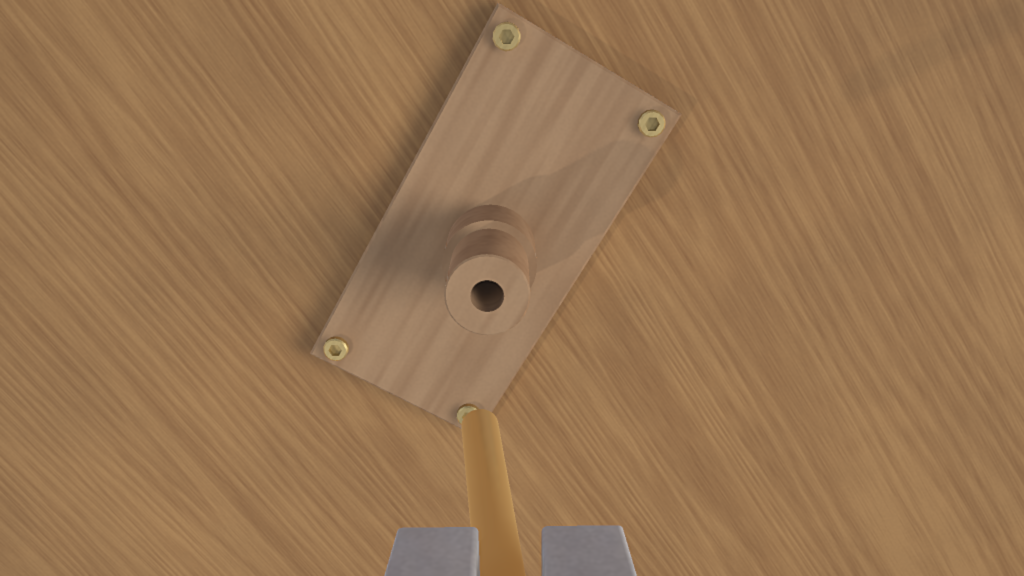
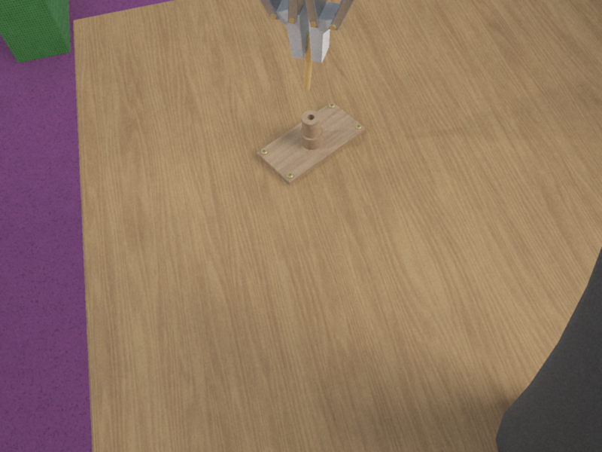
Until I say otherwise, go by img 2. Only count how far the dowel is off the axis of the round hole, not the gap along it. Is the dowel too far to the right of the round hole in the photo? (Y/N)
N

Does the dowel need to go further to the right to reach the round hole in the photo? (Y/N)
Y

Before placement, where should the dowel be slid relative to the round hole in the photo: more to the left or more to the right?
It should be slid more to the right.

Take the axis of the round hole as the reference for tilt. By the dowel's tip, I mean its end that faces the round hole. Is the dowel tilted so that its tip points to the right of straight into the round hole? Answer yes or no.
no

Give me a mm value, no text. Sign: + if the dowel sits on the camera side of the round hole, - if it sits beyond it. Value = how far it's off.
6.0

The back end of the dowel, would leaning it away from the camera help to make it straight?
Yes

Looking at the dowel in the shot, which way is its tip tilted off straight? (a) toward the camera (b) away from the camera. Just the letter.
b
